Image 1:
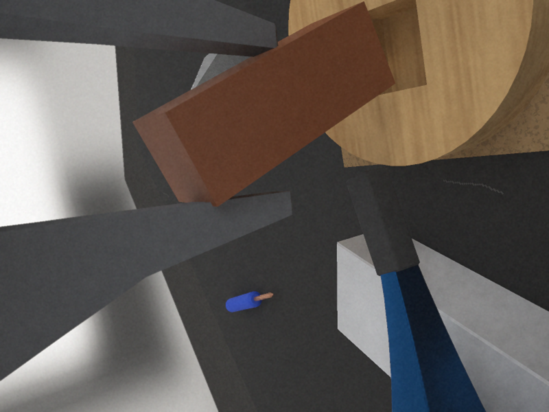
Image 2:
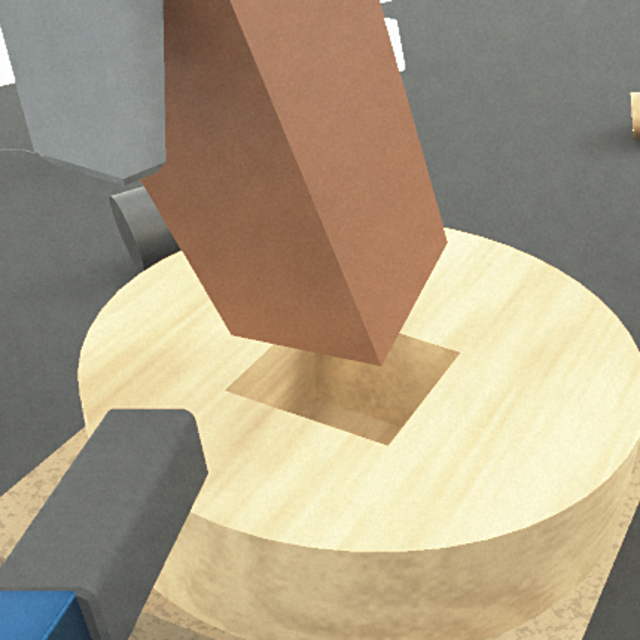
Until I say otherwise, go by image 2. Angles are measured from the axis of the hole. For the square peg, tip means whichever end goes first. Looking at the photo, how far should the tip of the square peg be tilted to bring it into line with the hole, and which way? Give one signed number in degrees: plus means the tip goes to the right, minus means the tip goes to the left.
-17°
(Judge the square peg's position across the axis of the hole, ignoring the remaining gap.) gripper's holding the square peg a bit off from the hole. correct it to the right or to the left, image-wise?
to the right
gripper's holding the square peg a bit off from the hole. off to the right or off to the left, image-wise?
to the left
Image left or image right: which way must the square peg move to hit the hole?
Image right
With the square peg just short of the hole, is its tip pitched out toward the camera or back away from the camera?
Back away from the camera
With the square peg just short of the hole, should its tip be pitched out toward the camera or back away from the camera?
Out toward the camera
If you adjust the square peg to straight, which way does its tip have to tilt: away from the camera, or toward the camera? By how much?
Toward the camera, 14 degrees
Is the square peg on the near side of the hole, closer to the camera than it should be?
No
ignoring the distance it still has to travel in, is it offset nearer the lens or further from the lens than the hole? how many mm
further from the lens, 0.7 mm
